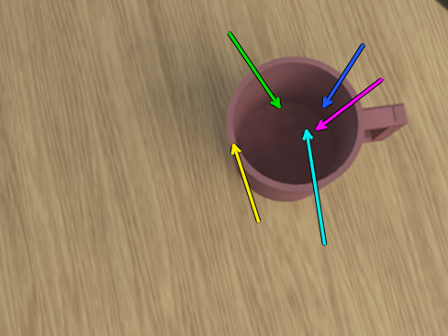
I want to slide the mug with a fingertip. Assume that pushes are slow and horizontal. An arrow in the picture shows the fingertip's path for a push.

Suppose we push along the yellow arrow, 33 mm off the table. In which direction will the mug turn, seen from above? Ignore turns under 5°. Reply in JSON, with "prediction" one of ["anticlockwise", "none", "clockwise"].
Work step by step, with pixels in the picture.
The push goes from [258, 221] to [233, 145].
In the picture, it goes mostly up.
The center of mass is at [298, 138].
The push's line passes left of the center of mass.
Pushing up, left of the center of mass, turns it clockwise.
Answer: {"prediction": "clockwise"}
